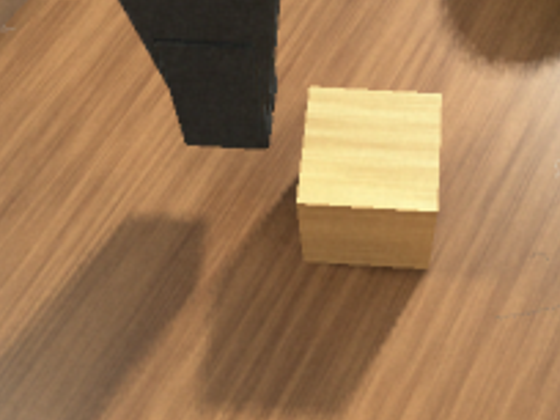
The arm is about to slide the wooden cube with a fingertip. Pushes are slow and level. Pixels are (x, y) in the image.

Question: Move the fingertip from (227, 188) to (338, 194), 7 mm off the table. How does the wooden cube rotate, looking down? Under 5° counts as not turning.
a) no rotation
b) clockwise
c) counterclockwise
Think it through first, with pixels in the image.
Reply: In the image, it goes mostly right.
The center of mass is at (370, 180). Projected to the push's height, it's at (370, 196).
The push's line passes through the center of mass.
Pushing right, through the center of mass, slides it with almost no turn.
Answer: a
